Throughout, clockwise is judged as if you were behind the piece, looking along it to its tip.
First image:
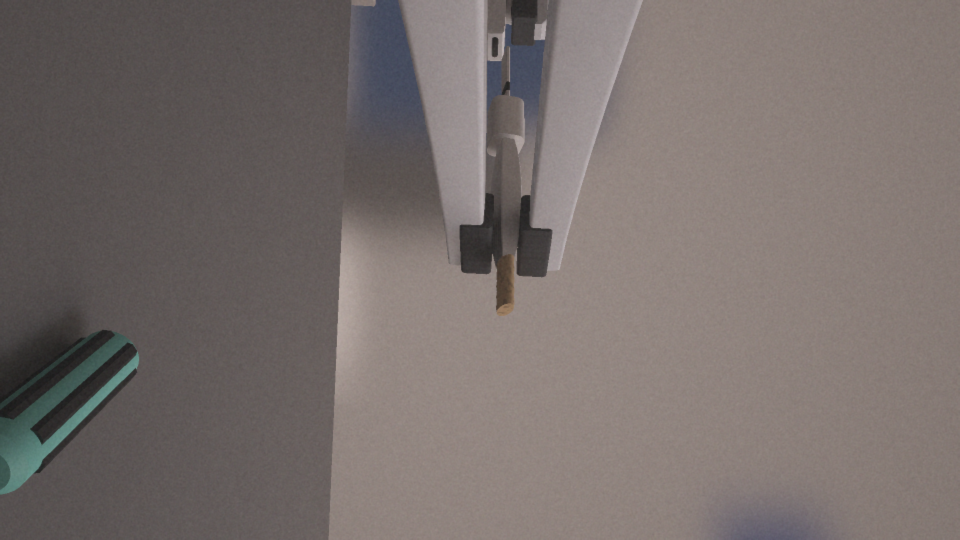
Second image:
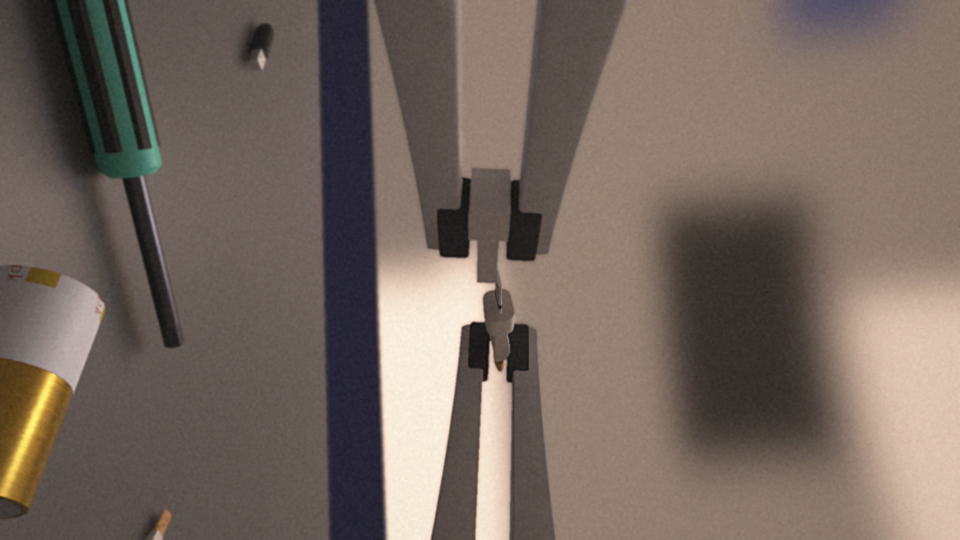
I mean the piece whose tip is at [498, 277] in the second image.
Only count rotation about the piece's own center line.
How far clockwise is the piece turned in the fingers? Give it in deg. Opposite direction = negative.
14
